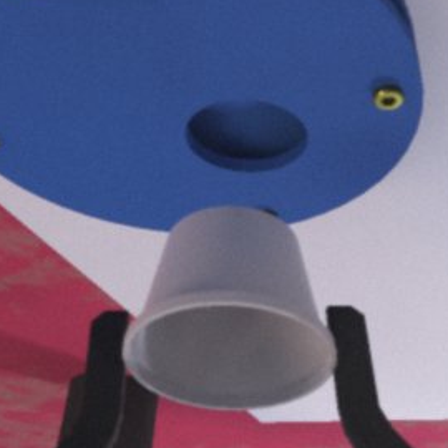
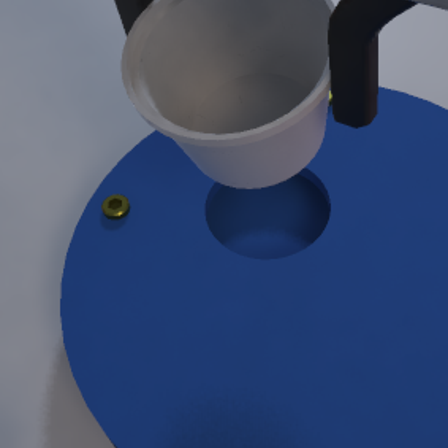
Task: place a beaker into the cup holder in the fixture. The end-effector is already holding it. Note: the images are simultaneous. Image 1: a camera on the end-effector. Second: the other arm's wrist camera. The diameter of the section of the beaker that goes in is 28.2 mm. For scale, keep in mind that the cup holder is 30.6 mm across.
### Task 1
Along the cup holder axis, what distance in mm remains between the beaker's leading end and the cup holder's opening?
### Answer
32 mm
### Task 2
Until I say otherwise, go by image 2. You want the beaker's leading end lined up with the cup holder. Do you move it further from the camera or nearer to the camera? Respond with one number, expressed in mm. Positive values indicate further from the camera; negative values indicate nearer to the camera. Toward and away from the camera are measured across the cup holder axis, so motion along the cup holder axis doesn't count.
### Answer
4
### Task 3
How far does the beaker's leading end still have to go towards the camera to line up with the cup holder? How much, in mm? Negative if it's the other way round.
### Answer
-4
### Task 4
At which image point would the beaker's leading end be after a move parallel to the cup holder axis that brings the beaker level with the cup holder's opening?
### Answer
[263, 221]
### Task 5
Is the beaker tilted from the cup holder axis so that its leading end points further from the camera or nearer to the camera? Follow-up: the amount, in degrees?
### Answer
further, 7.6°
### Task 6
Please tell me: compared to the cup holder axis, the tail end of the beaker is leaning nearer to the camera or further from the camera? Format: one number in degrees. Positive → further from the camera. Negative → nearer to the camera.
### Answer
-7.6
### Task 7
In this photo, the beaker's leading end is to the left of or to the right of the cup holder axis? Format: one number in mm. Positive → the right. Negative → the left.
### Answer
-1
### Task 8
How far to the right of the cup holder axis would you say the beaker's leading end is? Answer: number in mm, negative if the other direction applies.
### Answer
-1
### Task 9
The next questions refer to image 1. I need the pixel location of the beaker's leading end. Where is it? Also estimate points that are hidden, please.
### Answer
[232, 250]
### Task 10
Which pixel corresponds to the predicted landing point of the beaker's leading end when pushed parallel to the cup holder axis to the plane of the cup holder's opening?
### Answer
[240, 127]
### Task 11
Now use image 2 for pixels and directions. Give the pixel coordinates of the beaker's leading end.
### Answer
[255, 127]
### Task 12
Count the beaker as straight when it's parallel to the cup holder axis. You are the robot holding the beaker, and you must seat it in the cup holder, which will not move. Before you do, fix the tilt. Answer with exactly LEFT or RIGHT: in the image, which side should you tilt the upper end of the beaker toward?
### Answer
RIGHT
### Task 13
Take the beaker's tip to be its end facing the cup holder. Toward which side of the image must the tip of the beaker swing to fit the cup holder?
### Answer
Left
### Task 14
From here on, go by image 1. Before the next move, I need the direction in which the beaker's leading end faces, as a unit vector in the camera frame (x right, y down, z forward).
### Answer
[0.03, -0.63, 0.77]
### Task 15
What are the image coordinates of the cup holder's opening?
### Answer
[246, 138]
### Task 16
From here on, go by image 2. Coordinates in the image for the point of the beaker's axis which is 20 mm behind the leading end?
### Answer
[235, 62]
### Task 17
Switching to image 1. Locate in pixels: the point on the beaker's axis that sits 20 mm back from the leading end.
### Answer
[229, 338]
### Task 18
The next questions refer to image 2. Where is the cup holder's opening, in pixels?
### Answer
[267, 206]
